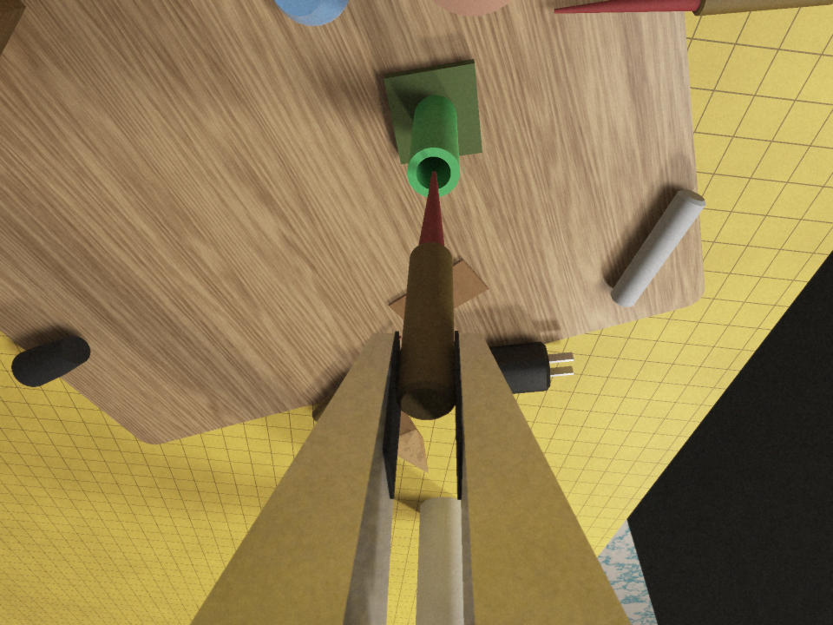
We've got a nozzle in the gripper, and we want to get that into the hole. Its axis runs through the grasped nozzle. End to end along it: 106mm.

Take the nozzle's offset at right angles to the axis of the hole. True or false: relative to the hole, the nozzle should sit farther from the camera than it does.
True
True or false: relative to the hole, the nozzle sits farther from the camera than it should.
False
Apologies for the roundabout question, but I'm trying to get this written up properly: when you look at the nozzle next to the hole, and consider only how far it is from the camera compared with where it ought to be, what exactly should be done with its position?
Move it farther from the camera
